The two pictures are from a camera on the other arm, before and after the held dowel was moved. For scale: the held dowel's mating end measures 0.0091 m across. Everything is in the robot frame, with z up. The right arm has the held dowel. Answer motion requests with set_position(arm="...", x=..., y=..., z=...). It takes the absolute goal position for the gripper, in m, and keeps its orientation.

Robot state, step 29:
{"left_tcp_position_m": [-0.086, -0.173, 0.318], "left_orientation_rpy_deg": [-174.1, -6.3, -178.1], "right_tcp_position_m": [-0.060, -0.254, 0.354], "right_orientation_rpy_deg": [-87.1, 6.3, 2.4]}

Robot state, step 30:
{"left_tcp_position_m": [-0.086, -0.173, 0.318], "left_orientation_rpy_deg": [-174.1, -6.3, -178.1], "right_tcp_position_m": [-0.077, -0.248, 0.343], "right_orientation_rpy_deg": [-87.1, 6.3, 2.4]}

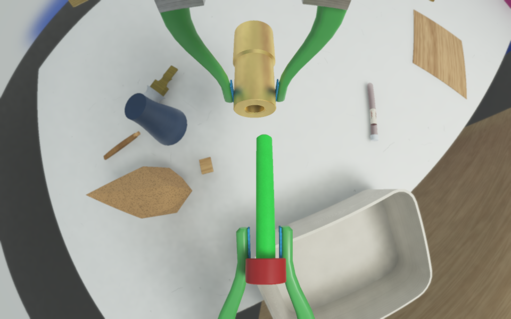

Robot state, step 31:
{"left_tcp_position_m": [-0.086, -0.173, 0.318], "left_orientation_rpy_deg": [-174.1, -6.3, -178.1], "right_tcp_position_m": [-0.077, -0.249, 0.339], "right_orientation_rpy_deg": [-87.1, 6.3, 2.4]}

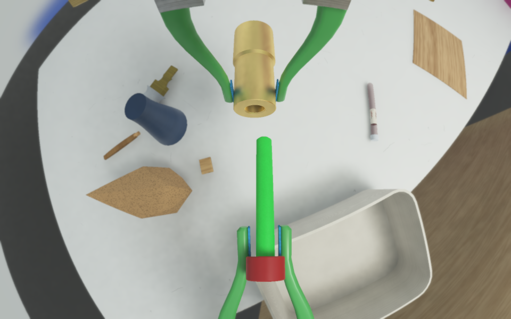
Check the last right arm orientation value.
[-87.1, 6.3, 2.4]
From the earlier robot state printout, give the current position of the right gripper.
[-0.077, -0.249, 0.339]
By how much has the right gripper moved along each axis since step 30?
[0.000, -0.001, -0.004]
